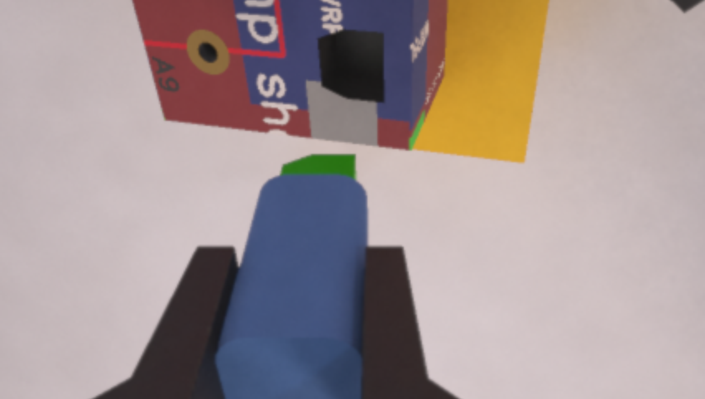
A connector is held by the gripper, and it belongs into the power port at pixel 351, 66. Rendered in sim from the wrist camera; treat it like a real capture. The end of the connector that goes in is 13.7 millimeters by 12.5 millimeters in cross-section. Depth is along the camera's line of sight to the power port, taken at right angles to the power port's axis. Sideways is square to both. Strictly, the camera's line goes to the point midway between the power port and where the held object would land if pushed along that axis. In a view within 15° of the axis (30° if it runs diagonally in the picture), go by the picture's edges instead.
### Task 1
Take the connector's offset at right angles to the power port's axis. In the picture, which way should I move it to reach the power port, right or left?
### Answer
left

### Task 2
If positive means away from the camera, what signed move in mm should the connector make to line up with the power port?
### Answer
-11 mm

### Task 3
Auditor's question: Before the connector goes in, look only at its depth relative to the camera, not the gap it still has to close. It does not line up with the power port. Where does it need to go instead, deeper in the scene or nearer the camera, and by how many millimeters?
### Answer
Nearer the camera, 11 mm

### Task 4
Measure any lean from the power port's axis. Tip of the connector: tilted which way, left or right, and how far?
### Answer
13° to the left

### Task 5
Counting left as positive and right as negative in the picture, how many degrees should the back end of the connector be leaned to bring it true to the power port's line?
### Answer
13°

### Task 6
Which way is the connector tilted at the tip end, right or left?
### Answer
Left
